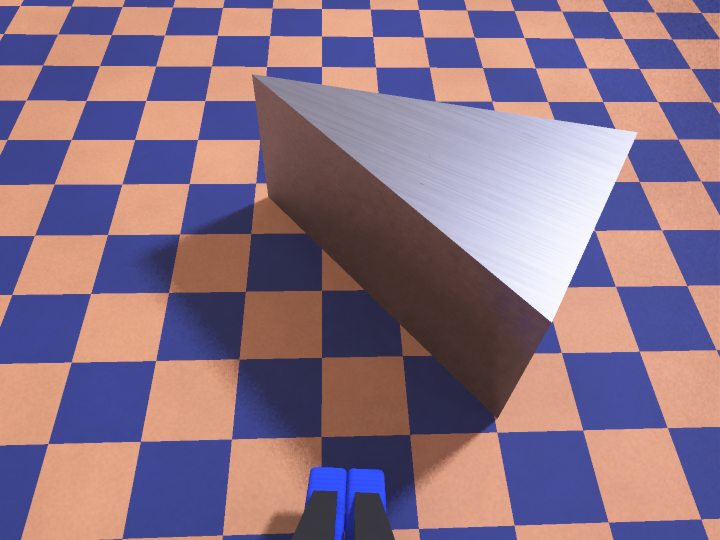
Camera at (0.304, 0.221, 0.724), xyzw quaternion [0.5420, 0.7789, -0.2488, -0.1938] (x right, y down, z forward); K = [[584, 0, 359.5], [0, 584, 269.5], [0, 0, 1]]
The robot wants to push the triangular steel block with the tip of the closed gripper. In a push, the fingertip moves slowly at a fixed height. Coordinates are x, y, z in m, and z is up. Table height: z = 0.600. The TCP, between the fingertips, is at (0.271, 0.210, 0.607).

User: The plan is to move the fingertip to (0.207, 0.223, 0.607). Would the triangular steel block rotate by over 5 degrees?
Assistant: Yes.
